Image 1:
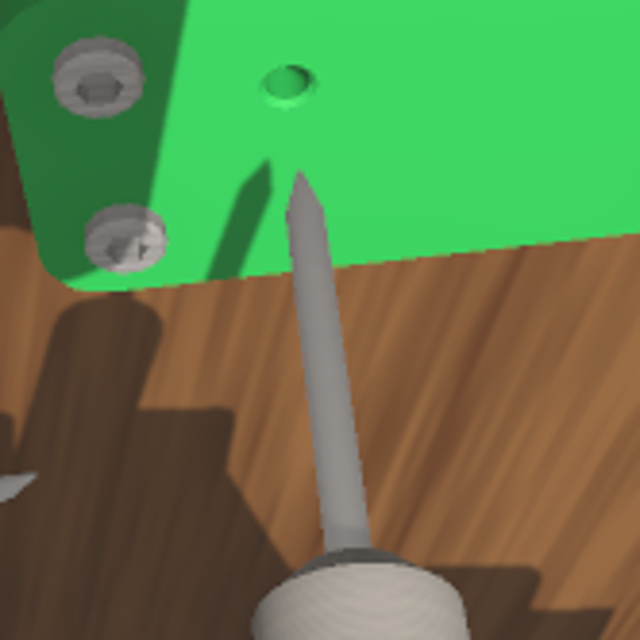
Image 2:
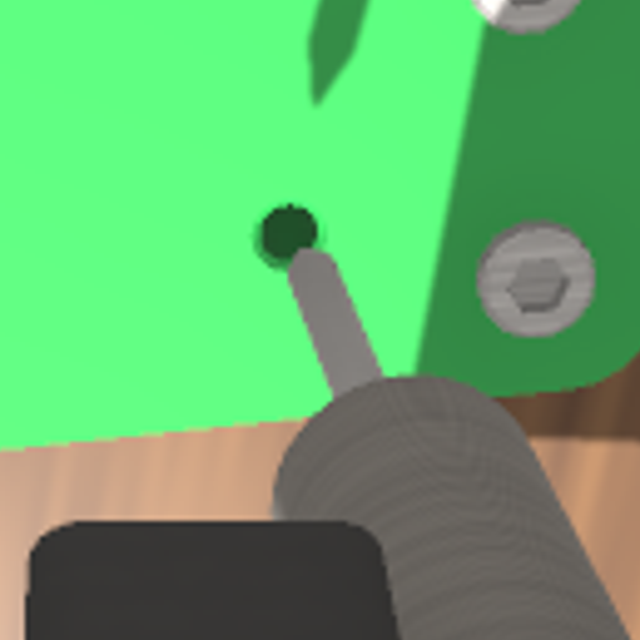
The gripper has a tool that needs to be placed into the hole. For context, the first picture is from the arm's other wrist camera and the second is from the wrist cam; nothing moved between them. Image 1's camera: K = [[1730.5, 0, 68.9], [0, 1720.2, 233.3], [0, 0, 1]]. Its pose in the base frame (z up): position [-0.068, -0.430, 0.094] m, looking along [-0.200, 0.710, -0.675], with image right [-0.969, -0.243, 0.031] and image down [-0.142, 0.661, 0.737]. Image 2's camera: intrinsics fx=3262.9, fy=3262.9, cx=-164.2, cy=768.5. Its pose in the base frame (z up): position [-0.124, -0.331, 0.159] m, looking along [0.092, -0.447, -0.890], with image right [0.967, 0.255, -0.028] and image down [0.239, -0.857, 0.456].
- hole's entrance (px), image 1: [288, 87]
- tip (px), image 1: [299, 172]
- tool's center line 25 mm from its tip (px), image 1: [351, 570]
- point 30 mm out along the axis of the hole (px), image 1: [367, 544]
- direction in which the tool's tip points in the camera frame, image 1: [0.00, -0.74, 0.67]
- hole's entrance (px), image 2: [289, 235]
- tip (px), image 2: [302, 250]
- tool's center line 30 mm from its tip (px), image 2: [417, 530]
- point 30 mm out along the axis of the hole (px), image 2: [370, 499]
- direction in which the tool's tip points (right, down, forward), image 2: [0.00, -0.45, 0.89]
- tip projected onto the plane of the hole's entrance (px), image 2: [290, 209]
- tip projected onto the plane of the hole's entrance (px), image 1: [287, 102]
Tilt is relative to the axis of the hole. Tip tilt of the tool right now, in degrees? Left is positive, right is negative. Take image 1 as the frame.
-1.6°
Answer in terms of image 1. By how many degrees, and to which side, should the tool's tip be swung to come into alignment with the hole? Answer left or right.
1.6 degrees, left
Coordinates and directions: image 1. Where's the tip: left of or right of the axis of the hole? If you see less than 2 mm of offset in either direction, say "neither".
neither
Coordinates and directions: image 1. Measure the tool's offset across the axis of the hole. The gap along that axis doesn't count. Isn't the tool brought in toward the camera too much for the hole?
No
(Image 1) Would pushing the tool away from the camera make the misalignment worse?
Yes
